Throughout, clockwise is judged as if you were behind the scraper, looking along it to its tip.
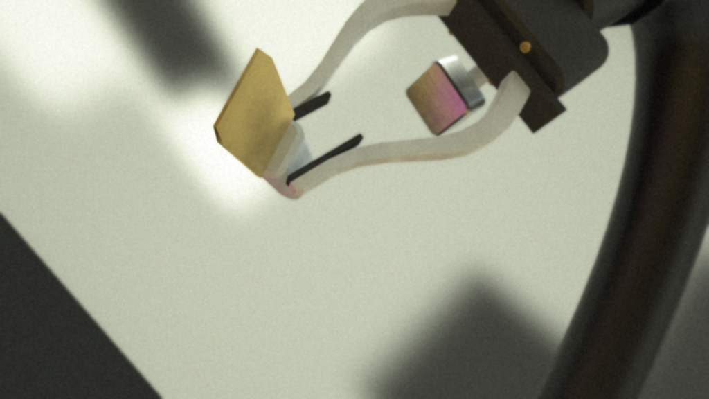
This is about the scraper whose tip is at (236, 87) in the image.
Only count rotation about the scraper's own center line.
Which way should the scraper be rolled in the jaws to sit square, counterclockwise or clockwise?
Counterclockwise

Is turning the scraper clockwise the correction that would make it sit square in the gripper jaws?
No
